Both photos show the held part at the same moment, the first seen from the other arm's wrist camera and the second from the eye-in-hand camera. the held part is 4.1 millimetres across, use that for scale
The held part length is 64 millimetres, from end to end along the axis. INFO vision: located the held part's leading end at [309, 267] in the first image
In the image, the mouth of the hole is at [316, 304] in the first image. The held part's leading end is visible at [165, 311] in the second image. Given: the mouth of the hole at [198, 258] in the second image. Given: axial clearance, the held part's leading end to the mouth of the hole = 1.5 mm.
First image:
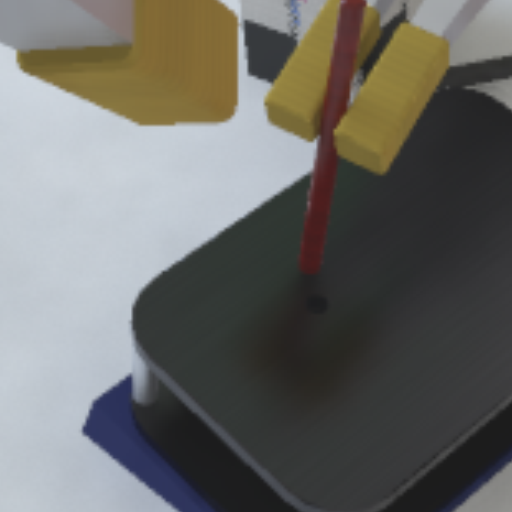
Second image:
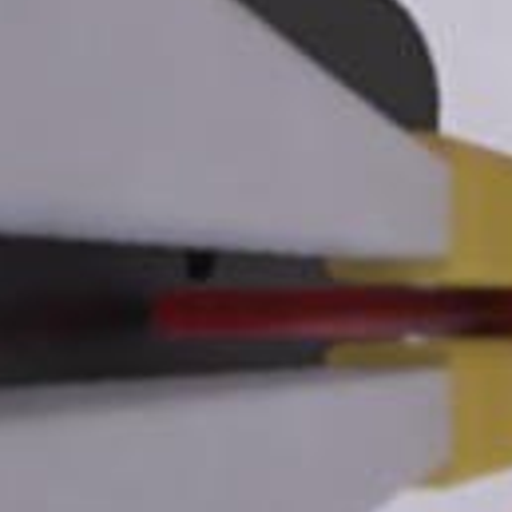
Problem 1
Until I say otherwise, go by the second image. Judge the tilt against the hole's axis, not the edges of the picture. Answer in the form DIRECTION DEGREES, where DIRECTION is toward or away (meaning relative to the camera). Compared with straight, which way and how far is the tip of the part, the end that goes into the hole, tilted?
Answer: away 5

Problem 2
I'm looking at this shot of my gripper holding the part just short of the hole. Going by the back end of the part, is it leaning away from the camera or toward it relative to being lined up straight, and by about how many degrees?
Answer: Toward the camera, 5°

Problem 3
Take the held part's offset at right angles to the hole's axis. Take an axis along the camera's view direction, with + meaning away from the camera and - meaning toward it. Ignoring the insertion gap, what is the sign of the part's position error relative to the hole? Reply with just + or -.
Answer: -

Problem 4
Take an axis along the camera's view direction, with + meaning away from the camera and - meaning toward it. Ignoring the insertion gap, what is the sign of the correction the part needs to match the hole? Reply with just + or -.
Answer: +

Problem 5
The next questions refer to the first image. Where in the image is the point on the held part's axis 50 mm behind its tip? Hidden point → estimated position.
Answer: [342, 64]

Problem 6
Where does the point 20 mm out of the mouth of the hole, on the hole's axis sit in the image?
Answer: [328, 237]

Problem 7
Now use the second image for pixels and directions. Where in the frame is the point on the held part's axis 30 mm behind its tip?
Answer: [425, 312]

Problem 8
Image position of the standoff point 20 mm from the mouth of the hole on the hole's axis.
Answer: [373, 248]

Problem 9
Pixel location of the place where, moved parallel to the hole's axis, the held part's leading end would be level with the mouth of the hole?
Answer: [152, 311]

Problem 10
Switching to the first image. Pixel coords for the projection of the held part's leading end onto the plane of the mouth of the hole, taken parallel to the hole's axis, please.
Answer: [308, 272]
